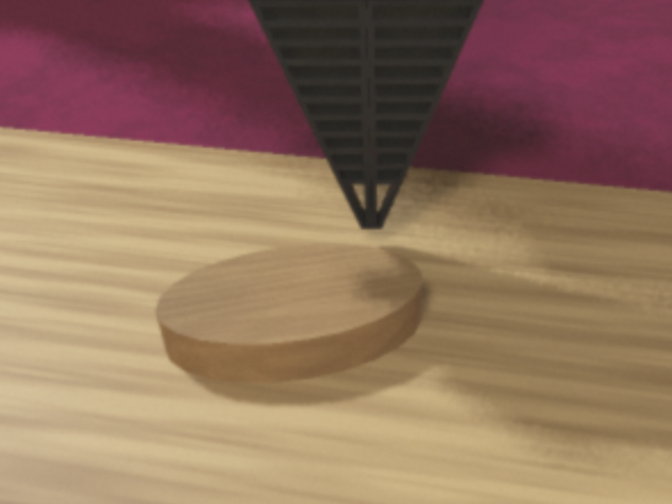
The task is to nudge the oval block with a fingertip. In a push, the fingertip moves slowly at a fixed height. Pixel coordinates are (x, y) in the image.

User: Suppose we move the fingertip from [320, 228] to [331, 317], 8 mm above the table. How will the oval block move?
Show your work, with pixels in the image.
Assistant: In the image, it goes mostly down.
The center of mass is at [294, 309].
The push's line passes right of the center of mass.
Pushing down, right of the center of mass, turns it clockwise.
Answer: It slides, and turns clockwise by about 25° (seen from above).
